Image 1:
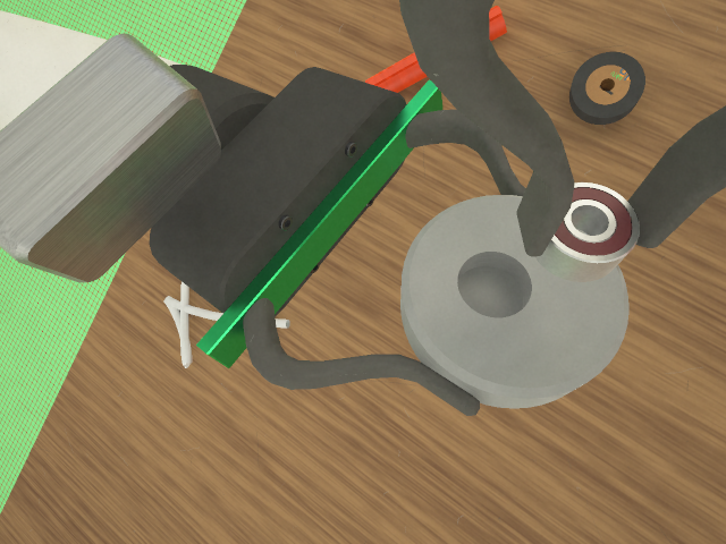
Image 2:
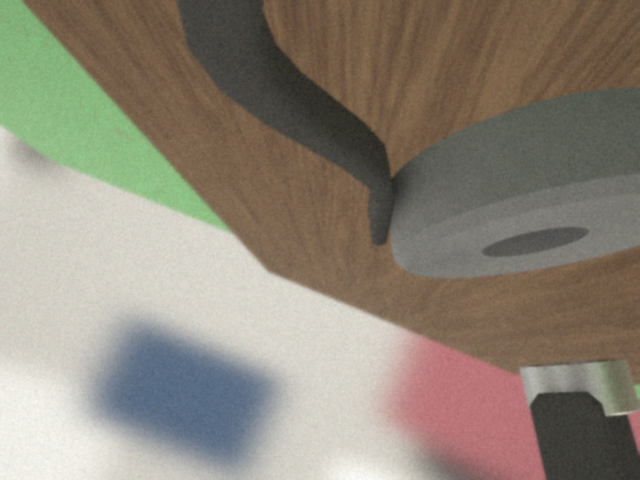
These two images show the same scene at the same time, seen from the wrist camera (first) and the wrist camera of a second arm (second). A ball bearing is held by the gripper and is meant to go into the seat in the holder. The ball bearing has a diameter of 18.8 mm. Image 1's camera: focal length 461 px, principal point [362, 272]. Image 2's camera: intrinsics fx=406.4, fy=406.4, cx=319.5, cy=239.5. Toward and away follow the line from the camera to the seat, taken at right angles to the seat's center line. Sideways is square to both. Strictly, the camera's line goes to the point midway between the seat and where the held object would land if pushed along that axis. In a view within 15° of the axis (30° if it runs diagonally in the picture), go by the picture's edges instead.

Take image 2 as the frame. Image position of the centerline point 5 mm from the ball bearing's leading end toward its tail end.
[576, 389]

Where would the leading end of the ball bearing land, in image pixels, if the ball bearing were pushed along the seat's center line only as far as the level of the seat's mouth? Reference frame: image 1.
[542, 286]

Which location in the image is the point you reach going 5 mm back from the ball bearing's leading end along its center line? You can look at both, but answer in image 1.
[582, 230]

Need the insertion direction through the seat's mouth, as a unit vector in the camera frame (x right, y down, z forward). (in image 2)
[-0.09, -0.95, 0.30]

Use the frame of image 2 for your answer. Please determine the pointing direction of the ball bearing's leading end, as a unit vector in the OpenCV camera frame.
[-0.09, -0.95, 0.30]

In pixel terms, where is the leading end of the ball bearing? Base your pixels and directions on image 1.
[574, 242]

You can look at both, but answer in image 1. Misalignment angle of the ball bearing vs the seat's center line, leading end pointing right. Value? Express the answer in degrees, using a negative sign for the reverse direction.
0

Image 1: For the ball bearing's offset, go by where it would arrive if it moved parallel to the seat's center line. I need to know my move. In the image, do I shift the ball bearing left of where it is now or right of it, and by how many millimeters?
Left of it, 10.7 mm

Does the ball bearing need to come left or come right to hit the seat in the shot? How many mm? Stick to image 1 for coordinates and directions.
Left, 10.7 mm

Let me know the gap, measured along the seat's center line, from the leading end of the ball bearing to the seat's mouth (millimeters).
23.0 mm

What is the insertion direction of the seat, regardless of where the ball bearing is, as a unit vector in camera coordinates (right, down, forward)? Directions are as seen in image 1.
[0.06, 0.44, 0.90]

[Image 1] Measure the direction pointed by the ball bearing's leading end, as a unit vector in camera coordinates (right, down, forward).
[0.07, 0.44, 0.90]

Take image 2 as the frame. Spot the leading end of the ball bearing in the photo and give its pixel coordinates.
[569, 363]

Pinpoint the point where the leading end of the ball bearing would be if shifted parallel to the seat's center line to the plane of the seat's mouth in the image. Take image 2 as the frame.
[540, 254]

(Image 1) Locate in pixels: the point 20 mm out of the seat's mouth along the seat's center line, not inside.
[512, 246]

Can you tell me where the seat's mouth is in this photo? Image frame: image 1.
[494, 283]

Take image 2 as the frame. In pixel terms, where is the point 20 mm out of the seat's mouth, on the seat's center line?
[560, 349]

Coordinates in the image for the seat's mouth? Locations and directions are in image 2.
[532, 243]
